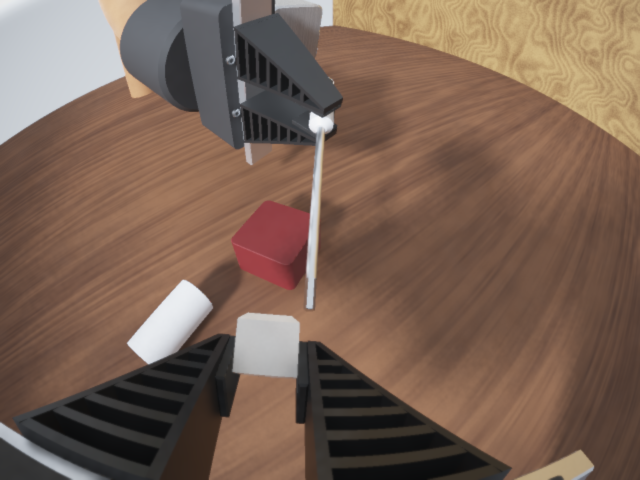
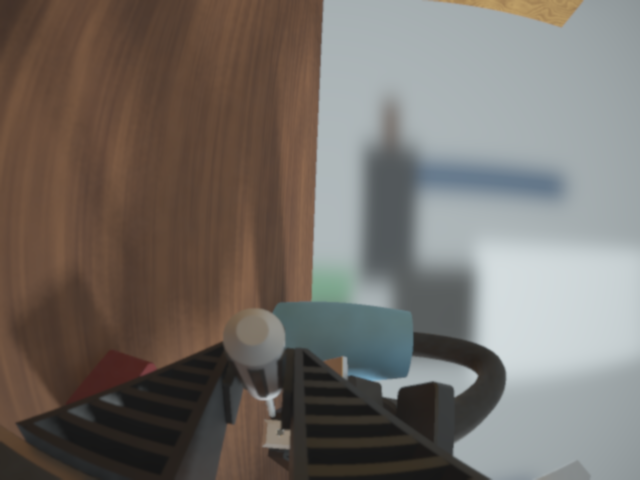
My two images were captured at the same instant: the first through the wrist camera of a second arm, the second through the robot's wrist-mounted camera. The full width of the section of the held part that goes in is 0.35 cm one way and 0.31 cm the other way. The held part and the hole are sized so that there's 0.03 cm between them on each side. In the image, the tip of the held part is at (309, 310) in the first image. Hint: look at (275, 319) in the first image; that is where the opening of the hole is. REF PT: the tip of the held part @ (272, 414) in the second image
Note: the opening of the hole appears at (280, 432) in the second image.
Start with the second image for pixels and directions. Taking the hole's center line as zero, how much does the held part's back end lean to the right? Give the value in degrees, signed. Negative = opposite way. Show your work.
Leading end at (272, 414)
50 mm back along its center line: (268, 399)
If it were straight, that would be at (270, 402)
The difference has a component of 2.3 px to the left
At about 2.67 px/mm, that's 2.3 / 2.67 = 0.9 mm
Its back end leans asin(0.9 / 50) = 1° that way, so its leading end points to the right
So: -1

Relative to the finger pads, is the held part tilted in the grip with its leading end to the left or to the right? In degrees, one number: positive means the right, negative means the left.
0

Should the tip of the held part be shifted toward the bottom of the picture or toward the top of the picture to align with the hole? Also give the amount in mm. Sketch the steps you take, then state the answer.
Leading end at (272, 414), hole at (280, 432)
Gap along the axis ≈ 4.5 mm
Pushed straight in, it lands at (272, 414)
Its miss has a component of 17.0 px toward the top of the picture
Scale that way ≈ 1.75 px/mm
Offset = 17.0 / 1.75 = 9.7 mm
So: 9.7 mm down

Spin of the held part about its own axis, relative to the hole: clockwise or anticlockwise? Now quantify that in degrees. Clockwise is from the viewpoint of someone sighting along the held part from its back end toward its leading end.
Can't tell exactly from this view: probably between 28° clockwise and 8° anticlockwise. I'd look again from closer, or from another side.

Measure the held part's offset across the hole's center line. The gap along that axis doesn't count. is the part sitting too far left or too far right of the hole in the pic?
too far left

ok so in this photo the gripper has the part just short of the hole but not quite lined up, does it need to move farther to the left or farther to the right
farther to the right

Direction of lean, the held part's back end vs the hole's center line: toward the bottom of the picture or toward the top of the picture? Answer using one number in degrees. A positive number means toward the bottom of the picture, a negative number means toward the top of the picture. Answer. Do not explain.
-1

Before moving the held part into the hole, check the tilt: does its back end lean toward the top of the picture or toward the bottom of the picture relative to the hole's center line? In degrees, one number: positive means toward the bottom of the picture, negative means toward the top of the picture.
-1
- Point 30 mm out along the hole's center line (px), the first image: (283, 225)
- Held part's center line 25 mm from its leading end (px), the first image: (313, 237)
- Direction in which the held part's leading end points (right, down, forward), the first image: [-0.05, 0.87, -0.48]
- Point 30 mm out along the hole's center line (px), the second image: (281, 430)
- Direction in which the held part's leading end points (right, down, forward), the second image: [-0.12, 0.64, 0.76]
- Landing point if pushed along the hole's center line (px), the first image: (308, 324)

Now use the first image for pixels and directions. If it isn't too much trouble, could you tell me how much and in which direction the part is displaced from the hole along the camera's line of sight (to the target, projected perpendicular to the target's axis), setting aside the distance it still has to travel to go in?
4.9 mm away from the camera
